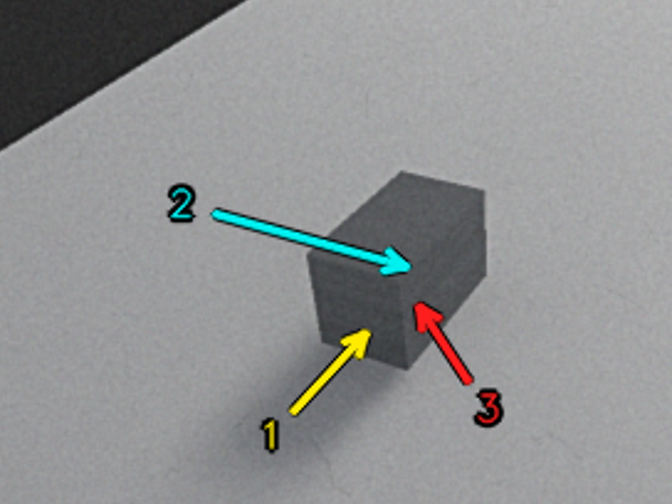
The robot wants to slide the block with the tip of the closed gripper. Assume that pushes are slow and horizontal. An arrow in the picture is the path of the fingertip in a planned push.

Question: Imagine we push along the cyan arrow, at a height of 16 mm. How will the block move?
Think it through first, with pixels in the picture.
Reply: The push goes from (216, 214) to (405, 266).
In the picture, it goes mostly right.
The center of mass is at (404, 265). Projected to the push's height, it's at (403, 252).
The push's line passes below the center of mass.
Pushing right, below the center of mass, turns it counterclockwise.
Answer: It slides, and turns counterclockwise by about 35° (seen from above).
